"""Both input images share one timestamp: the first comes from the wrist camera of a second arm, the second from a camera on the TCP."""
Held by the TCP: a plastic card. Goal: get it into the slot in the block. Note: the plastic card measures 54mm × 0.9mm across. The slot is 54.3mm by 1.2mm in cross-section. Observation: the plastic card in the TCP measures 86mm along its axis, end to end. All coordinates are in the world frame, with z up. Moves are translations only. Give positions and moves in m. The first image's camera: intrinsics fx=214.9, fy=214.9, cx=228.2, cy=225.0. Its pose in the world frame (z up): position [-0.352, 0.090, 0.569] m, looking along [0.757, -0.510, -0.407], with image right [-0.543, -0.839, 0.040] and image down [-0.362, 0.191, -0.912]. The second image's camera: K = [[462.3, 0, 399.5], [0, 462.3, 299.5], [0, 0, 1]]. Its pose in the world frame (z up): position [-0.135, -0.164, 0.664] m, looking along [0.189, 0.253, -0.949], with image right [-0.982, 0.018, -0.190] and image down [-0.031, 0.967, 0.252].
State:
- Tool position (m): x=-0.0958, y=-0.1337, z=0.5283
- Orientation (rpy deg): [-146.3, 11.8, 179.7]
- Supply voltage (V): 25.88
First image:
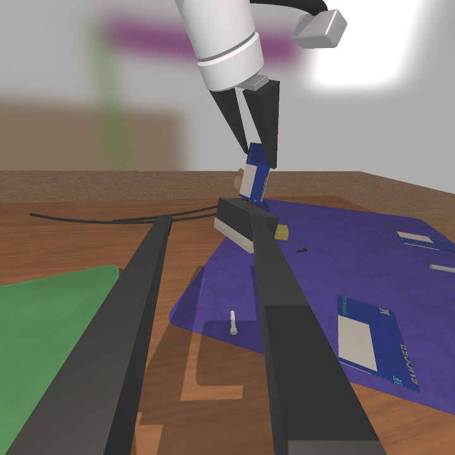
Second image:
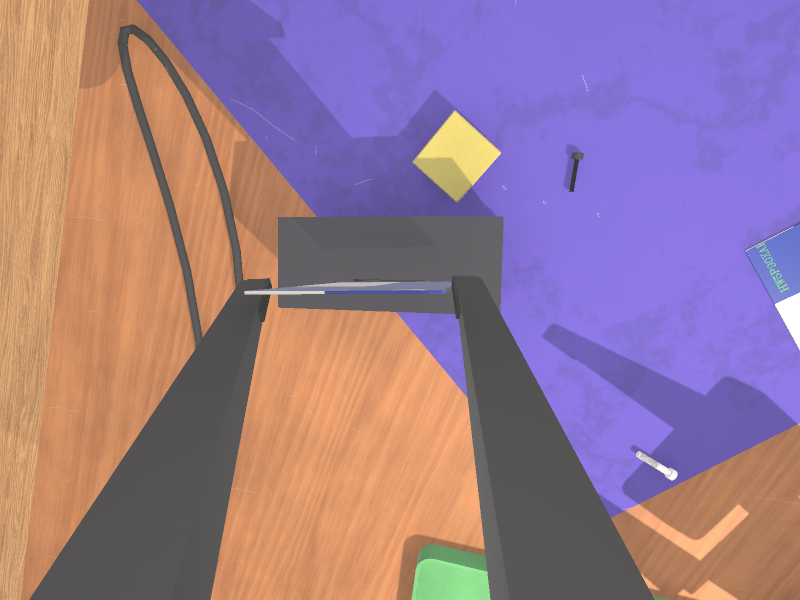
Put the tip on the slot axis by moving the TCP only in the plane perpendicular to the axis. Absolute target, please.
x=-0.0969, y=-0.1338, z=0.5283

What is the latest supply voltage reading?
25.88 V
